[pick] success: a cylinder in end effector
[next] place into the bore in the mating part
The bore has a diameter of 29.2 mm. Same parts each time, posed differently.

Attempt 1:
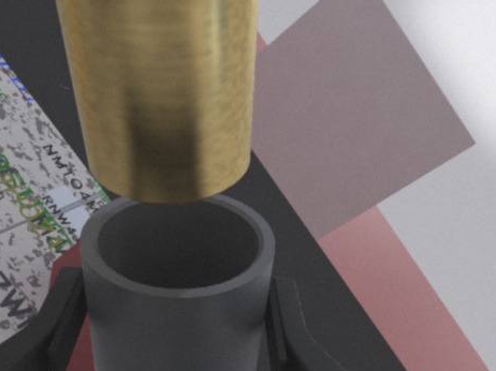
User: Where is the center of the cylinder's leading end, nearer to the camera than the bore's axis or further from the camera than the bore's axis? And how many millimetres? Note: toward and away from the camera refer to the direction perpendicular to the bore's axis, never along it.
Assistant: 1.1 mm further
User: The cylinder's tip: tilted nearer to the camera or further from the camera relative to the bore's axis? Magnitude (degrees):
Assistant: 7° further
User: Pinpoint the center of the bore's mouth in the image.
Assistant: [179, 234]

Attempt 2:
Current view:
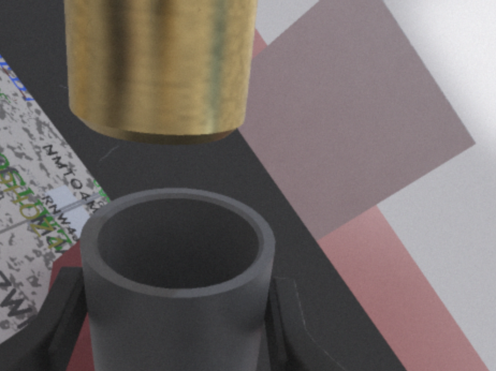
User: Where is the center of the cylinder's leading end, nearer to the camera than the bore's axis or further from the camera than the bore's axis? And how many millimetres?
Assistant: 0.4 mm nearer
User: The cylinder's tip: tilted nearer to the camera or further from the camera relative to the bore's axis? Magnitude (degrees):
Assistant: 7° nearer
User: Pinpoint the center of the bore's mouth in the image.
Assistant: [179, 234]

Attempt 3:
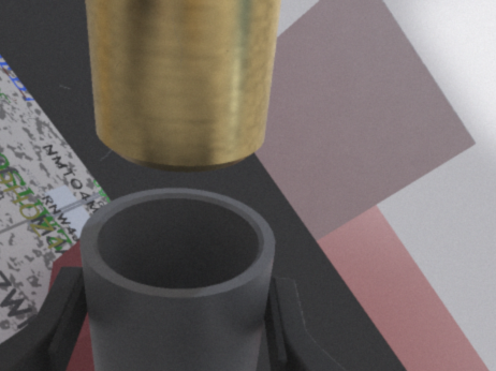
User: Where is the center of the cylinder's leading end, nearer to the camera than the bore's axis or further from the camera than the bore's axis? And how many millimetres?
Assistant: 0.0 mm
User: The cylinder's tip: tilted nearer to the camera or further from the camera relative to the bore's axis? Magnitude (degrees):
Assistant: 0°
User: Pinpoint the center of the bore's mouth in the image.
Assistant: [179, 234]

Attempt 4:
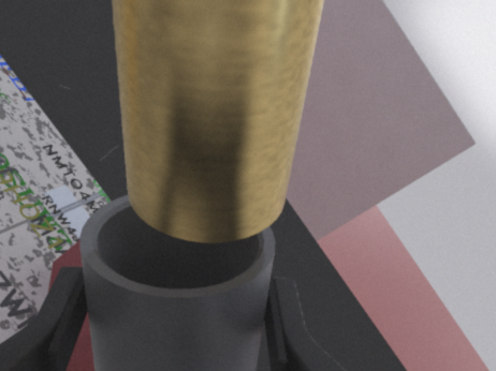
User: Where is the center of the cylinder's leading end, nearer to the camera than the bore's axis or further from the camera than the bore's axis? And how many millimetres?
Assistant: 1.0 mm nearer
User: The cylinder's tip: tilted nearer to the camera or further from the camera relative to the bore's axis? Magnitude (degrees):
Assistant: 9° further
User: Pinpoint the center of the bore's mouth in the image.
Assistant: [179, 234]

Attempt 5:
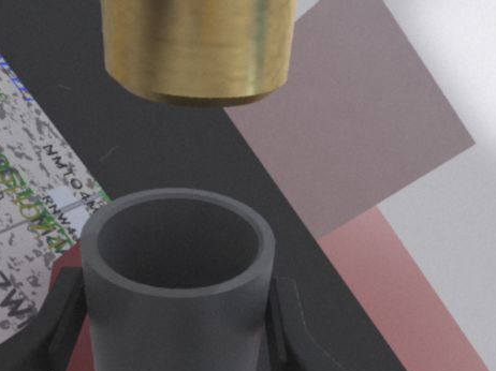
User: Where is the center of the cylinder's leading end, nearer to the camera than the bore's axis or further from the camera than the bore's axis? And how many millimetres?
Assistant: 0.5 mm nearer
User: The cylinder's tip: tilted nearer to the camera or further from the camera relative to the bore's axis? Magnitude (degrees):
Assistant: 1° nearer
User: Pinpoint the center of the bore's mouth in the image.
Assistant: [179, 234]
